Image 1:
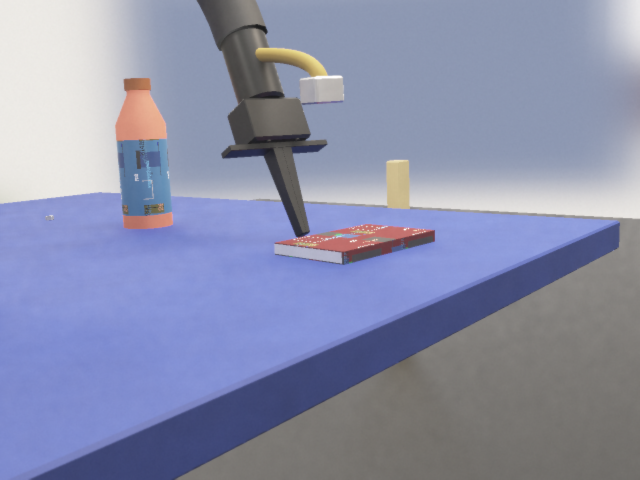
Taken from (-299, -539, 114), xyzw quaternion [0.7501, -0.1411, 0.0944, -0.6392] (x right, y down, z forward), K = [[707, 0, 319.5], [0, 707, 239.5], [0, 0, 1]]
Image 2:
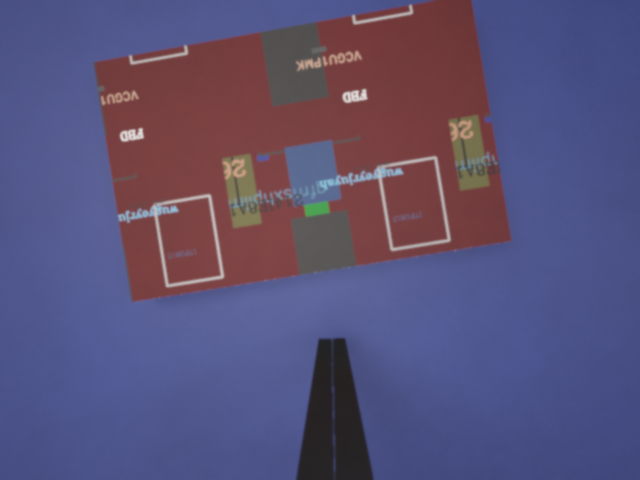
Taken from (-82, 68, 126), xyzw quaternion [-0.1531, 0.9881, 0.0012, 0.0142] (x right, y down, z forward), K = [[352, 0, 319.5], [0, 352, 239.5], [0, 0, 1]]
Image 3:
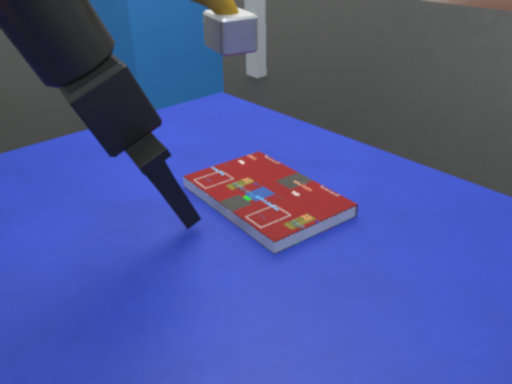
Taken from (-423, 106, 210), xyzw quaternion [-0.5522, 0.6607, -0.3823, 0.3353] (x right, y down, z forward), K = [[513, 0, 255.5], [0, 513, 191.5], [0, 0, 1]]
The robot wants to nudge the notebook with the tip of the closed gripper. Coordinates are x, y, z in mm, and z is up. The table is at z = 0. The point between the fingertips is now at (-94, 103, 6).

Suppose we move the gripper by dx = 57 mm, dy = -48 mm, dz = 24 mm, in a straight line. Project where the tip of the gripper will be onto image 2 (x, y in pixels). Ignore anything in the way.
(189, 150)

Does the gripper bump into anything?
No.

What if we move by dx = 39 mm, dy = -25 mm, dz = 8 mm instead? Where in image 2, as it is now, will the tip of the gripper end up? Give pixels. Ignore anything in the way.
(241, 245)

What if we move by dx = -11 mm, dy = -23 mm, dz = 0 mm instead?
(382, 294)
